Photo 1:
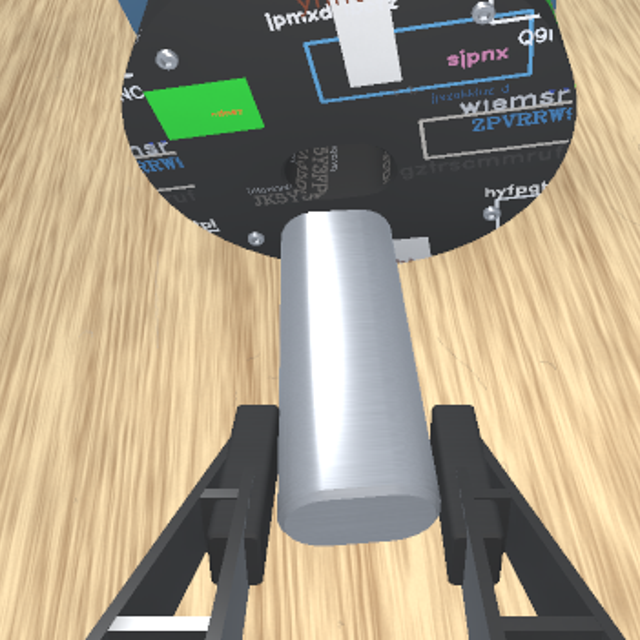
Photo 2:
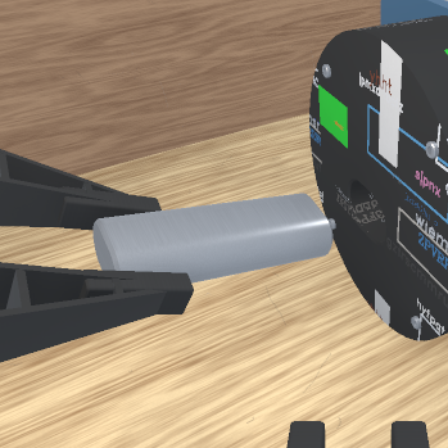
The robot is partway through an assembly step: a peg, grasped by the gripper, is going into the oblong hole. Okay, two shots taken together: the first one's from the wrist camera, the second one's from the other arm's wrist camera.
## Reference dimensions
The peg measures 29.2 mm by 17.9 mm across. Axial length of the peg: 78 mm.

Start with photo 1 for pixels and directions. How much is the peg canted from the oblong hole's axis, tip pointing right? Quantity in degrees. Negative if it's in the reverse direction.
-4

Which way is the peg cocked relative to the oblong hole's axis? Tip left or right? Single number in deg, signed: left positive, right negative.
4

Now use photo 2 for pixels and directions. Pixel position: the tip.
[314, 224]

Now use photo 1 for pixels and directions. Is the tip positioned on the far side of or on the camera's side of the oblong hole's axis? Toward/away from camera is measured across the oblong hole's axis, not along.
camera's side

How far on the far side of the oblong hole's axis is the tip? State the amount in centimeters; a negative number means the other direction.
-0.13

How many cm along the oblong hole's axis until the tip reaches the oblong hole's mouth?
2.29 cm

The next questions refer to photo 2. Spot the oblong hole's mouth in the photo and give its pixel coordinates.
[365, 211]

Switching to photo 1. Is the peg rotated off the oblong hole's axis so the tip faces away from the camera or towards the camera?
away

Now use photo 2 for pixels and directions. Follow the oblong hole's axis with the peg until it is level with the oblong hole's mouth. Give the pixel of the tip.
[365, 209]

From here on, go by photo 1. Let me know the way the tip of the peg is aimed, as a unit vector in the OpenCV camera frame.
[-0.08, -0.60, 0.79]

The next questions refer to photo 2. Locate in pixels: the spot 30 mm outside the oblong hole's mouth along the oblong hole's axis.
[298, 231]

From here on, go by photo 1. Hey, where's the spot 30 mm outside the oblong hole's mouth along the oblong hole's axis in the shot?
[337, 259]

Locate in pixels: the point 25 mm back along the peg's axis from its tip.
[342, 302]

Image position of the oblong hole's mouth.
[338, 173]

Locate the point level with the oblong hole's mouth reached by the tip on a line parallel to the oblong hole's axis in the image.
[337, 170]

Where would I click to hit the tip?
[336, 234]

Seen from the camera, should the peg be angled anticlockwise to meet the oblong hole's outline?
Yes

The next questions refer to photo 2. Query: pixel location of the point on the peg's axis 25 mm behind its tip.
[257, 233]

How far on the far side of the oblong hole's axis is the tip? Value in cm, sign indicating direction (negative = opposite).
-0.08
